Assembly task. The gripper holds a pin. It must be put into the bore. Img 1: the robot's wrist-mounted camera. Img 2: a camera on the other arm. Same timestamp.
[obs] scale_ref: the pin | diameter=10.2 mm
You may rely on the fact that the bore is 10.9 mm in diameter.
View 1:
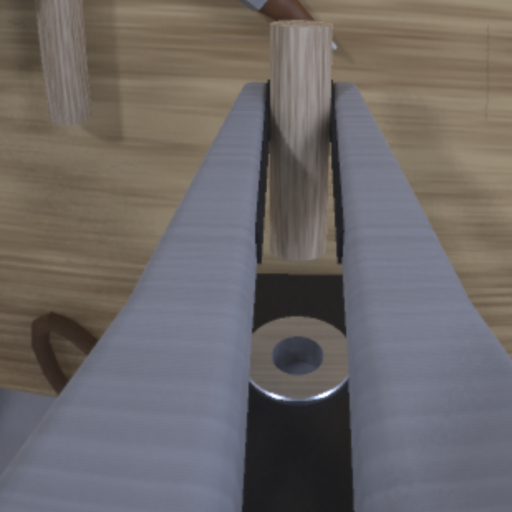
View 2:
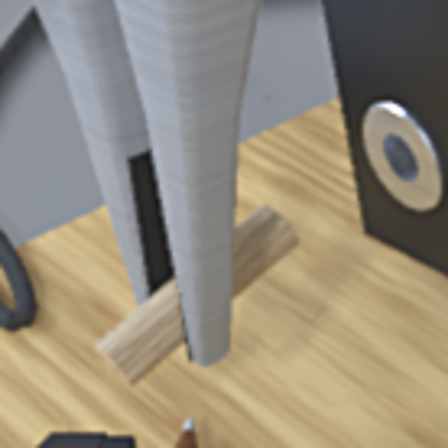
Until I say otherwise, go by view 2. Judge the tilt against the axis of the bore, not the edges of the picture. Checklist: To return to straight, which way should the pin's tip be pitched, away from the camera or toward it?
The tip should be pitched 9° away from the camera.
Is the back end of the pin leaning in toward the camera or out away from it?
away
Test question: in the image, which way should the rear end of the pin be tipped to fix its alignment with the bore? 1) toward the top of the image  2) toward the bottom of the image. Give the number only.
1
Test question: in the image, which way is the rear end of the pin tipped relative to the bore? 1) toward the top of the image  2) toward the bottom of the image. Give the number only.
2
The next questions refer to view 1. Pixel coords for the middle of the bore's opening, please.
[297, 355]
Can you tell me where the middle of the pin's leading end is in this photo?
[297, 247]
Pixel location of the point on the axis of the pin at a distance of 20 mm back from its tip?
[299, 142]
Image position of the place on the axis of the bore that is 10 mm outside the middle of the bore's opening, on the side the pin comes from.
[297, 323]
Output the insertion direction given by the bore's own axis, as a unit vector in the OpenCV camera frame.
[0.00, 0.89, 0.46]
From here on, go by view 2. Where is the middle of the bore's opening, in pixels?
[400, 158]
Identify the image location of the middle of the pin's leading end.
[280, 225]
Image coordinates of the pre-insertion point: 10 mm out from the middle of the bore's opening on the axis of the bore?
[362, 179]
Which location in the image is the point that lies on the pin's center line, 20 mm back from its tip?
[199, 293]
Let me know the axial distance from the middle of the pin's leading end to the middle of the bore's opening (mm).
30.1
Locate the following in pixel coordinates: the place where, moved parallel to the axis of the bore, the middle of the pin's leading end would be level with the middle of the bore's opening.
[400, 158]
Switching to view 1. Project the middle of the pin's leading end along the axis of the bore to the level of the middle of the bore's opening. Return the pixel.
[297, 355]
